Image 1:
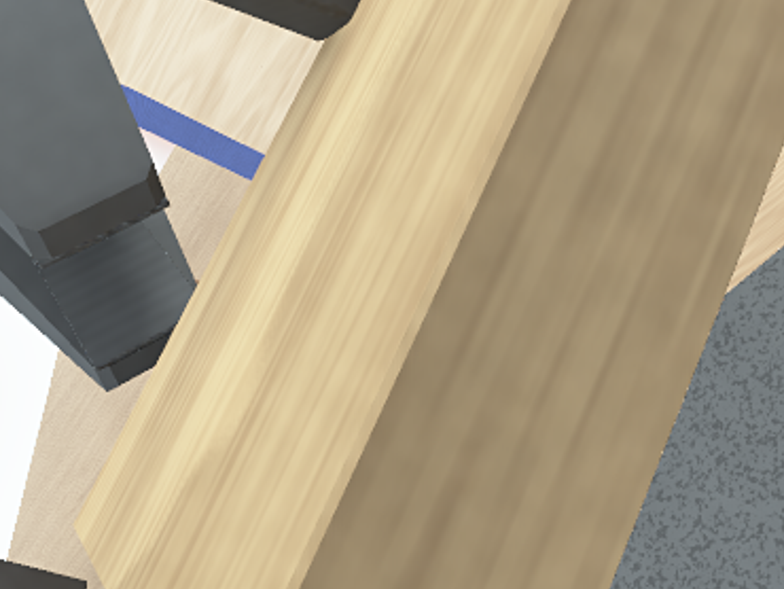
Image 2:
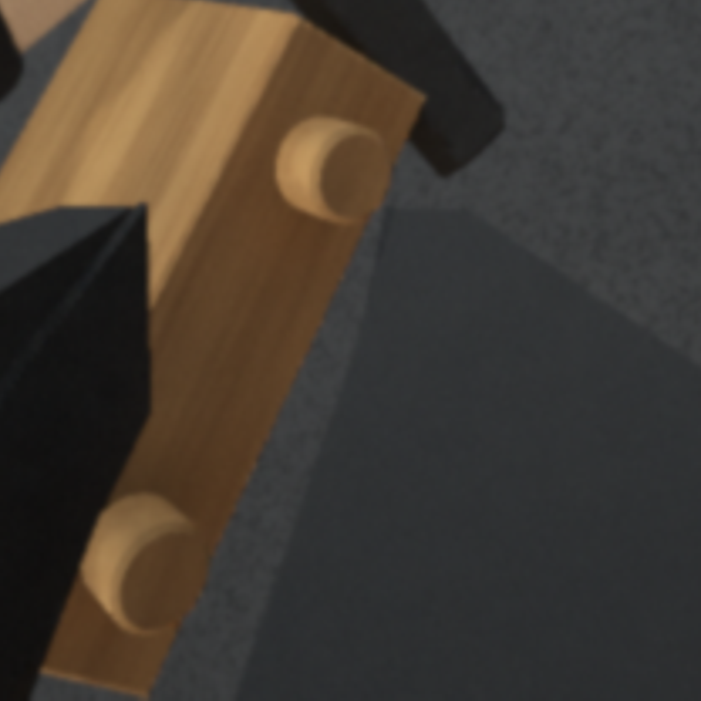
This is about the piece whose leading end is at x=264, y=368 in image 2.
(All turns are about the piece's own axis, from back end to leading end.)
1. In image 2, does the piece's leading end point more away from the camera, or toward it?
Toward
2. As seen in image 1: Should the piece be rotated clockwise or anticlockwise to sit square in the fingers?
Anticlockwise
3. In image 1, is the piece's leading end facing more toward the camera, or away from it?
Away
